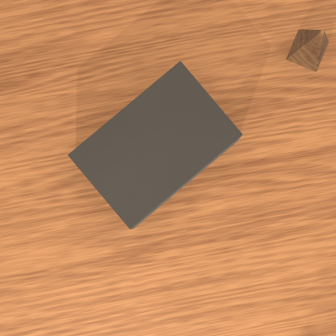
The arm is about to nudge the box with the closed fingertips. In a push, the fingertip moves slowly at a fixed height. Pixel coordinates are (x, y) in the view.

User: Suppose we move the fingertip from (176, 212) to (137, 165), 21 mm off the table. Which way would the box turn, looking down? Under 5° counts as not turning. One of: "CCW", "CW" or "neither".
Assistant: CW
